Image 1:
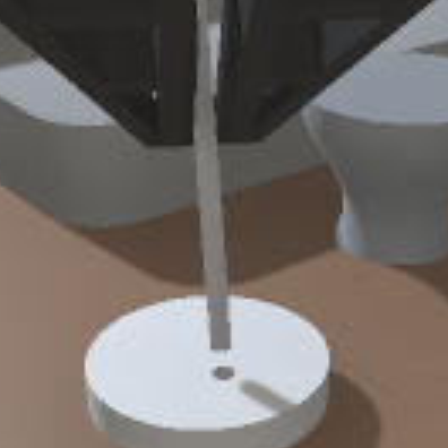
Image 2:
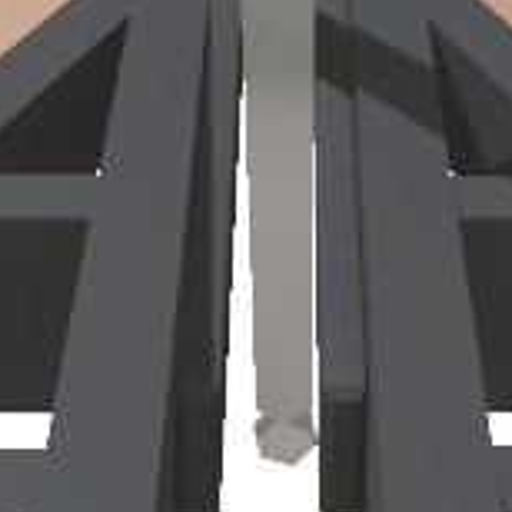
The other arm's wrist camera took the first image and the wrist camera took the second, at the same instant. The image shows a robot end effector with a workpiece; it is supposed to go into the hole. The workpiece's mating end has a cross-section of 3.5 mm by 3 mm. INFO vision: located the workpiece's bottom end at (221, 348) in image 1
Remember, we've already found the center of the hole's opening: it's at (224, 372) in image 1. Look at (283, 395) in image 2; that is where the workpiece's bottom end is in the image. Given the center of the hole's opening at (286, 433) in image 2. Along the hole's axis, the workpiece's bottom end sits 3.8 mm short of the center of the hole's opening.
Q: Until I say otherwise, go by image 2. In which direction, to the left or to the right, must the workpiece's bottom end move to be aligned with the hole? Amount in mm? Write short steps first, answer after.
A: Leading end at (283, 395), hole at (286, 433)
Gap along the axis ≈ 3.8 mm
Pushed straight in, it lands at (282, 415)
Its miss has a component of 4.9 px to the left
Scale that way ≈ 18.35 px/mm
Offset = 4.9 / 18.35 = 0.3 mm
Final answer: Right, 0.3 mm

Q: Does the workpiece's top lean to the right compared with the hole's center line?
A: No

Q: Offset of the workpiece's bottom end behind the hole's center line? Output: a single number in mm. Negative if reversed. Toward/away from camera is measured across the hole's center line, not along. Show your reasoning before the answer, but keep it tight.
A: Image 2: leading end at (283, 395), hole at (286, 433)
Image 1: leading end at (221, 348), hole at (224, 372)
Let g be the gap along the axis, d the offset away from image 2's camera, and s the offset to the right in image 2
s ≈ -0.3 mm
In image 2 it looks 1.9 mm out along the axis: 0.26 g + 0.97 d = 1.9
In image 1 it looks 3.7 mm out along the axis: 0.83 g + 0.56 d + 0.02 s = 3.7
Solving: g = 3.8 mm, d = 0.9 mm
Final answer: 0.9

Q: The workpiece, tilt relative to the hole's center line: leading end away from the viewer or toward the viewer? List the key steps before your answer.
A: If it were straight, the workpiece would be seen about 16° from end-on
It's seen about 25° from end-on
Its top leans 25 - 16 = 9° away from the viewer, so its leading end points toward the viewer
Final answer: Toward

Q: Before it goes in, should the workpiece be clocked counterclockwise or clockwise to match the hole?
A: counterclockwise

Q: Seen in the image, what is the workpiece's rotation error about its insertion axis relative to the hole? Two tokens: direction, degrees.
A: clockwise 14

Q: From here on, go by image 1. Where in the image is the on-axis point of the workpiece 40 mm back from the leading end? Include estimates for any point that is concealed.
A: (200, 74)

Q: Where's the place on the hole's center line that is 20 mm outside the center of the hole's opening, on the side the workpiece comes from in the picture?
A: (220, 253)

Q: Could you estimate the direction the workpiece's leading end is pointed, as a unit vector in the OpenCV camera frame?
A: [0.03, 0.92, 0.38]

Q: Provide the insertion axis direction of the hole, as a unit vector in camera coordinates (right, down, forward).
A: [-0.02, 0.85, 0.52]

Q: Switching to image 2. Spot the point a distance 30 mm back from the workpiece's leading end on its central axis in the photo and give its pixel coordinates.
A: (279, 97)

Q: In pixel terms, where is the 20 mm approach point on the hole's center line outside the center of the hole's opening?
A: (293, 320)

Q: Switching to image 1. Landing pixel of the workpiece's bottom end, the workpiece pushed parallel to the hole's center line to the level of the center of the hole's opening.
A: (221, 369)
